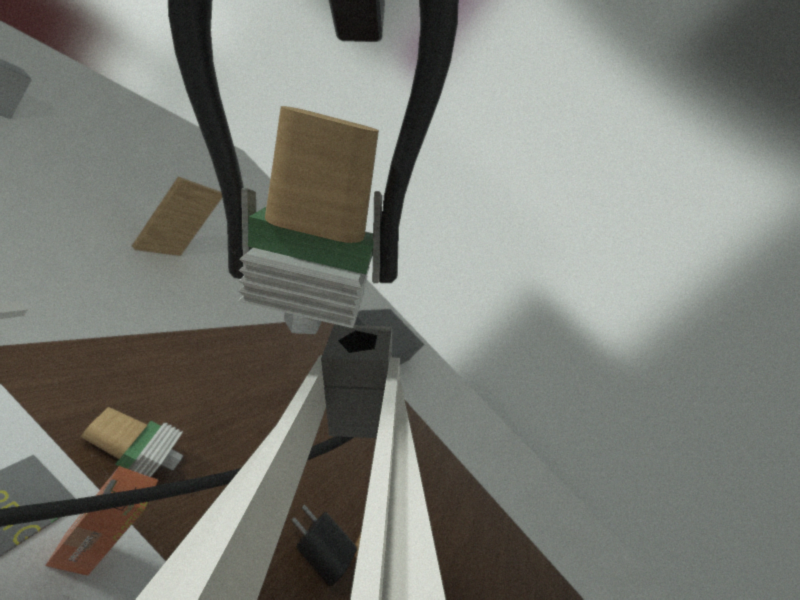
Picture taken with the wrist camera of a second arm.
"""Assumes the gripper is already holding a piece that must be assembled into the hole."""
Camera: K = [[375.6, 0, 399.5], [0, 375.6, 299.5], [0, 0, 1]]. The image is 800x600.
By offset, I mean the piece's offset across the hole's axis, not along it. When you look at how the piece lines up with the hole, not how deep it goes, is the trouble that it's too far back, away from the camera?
No
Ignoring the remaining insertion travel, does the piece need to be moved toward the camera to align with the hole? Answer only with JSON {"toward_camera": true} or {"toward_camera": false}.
{"toward_camera": false}
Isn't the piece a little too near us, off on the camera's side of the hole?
Yes
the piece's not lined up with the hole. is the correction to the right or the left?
to the right
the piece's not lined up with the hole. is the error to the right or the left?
to the left
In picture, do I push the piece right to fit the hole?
Yes
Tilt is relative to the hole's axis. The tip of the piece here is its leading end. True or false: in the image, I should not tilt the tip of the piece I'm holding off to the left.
True
